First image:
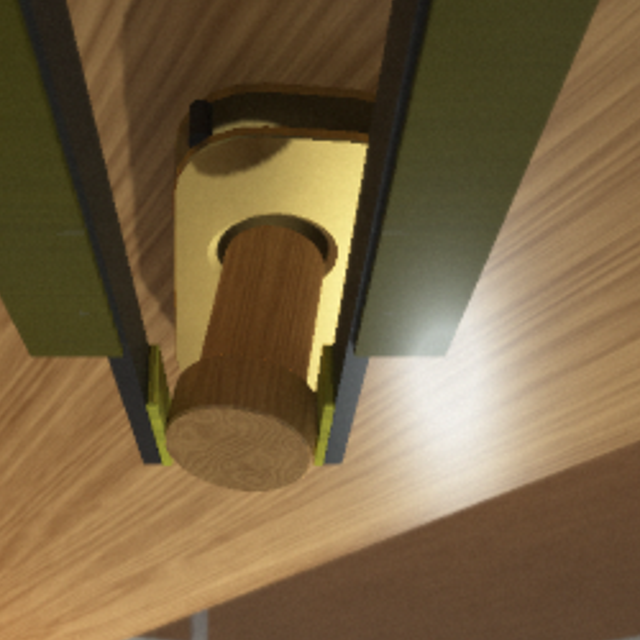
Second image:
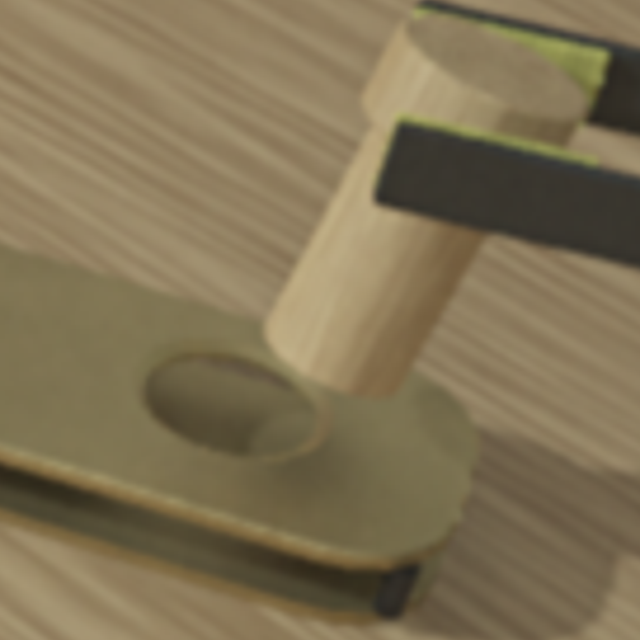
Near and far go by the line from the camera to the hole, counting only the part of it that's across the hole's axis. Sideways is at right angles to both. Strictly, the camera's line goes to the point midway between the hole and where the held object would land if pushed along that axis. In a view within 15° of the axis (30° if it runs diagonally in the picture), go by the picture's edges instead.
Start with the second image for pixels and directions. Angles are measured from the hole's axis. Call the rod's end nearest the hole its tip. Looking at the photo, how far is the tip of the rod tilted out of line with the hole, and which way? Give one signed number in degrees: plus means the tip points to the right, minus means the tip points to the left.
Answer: -9°
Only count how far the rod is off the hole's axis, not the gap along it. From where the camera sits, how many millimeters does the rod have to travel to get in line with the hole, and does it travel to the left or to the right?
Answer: 12.1 mm, to the left
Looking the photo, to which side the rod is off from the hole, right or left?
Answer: Right
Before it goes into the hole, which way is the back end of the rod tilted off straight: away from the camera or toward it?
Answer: The back end is tilted 10° away from the camera.
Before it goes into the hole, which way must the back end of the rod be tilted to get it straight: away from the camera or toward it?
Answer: The back end must be tilted 10° toward the camera.
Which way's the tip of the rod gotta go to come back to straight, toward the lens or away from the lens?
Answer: Away
